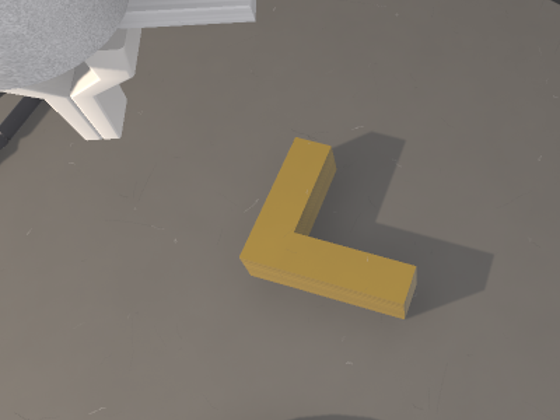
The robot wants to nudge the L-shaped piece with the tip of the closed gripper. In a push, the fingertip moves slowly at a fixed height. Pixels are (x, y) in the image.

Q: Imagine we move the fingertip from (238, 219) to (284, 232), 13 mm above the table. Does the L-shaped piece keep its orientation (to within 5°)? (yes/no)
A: yes
